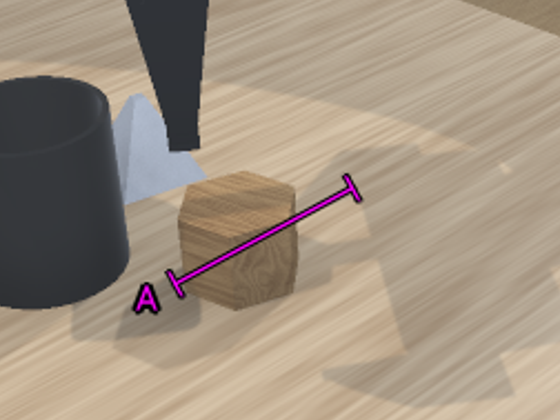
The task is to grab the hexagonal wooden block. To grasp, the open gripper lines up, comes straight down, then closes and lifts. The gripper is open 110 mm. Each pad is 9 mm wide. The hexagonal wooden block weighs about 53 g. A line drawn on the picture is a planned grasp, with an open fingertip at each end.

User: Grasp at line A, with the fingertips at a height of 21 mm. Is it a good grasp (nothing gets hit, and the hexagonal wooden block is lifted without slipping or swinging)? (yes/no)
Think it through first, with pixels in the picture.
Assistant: Open fingertips: [175, 283] and [352, 188]
Way in: clear.
The fingers overlap it by 19 mm from their tips.
Width at the pads: 52 mm
Once gripped, the pads press on it about 5° from head-on.
Weight: about 53 g
Center of mass: [240, 239], 8 mm horizontally from the middle of where it's gripped
The pads can hold that.
Answer: yes
